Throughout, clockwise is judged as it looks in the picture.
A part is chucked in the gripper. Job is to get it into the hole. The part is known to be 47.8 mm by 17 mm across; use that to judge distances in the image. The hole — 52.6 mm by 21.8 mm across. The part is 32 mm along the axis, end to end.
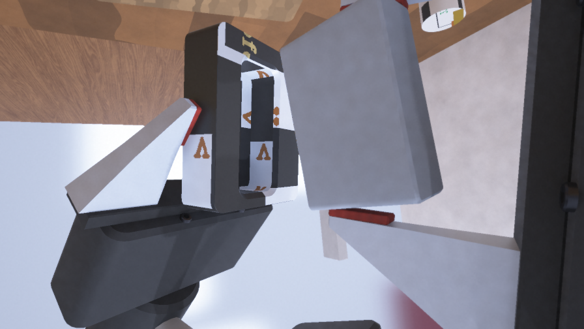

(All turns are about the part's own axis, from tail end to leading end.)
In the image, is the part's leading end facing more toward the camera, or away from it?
Away
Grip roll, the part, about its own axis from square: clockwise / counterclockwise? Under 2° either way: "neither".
Counterclockwise
